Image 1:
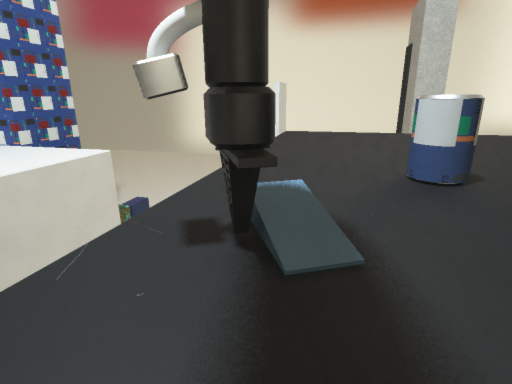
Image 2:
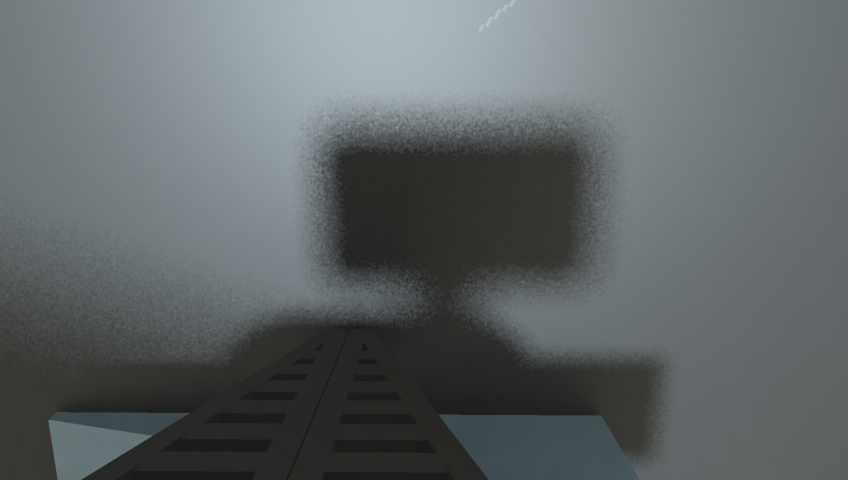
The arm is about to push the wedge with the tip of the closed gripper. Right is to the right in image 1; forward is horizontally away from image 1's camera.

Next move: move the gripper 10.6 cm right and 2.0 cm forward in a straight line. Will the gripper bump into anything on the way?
Yes
